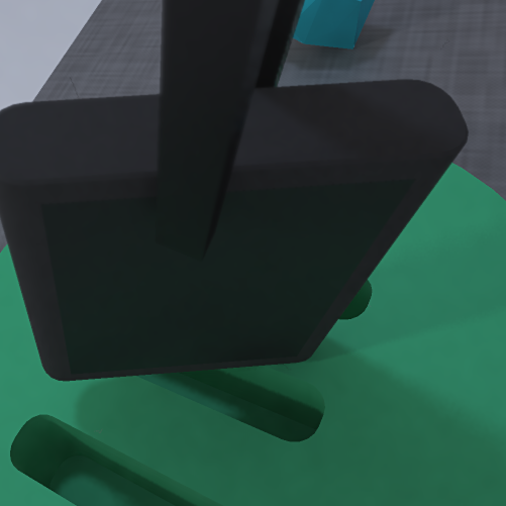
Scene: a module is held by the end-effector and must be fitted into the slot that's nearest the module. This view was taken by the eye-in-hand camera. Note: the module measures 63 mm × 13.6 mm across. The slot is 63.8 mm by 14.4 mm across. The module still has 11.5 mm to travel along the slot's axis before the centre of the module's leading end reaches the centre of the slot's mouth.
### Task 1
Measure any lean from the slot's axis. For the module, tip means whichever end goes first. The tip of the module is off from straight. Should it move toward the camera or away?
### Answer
toward

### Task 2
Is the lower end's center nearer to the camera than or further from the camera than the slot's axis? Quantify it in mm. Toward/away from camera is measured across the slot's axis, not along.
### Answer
0 mm

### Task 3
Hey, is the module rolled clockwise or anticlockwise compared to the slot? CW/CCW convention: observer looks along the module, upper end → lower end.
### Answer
Anticlockwise

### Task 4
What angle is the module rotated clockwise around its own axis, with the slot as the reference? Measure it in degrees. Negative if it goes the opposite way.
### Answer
-35

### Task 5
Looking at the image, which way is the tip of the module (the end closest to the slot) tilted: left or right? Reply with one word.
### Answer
left

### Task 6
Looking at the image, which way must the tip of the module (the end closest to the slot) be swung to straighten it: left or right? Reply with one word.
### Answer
right

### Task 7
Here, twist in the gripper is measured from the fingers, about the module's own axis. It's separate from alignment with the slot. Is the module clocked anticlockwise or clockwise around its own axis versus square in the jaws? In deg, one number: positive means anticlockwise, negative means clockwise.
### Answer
30

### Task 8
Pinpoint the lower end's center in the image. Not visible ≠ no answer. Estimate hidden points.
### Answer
(178, 343)

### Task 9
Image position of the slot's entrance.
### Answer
(191, 368)

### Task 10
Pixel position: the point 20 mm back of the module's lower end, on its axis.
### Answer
(186, 308)

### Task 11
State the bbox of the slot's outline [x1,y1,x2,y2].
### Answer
[73, 304, 332, 451]

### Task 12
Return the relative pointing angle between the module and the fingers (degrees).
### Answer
0

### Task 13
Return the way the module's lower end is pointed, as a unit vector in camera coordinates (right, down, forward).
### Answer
[0.00, 0.56, 0.83]

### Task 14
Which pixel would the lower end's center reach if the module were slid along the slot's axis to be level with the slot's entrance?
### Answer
(189, 368)

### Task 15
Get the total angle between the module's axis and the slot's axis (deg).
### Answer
20
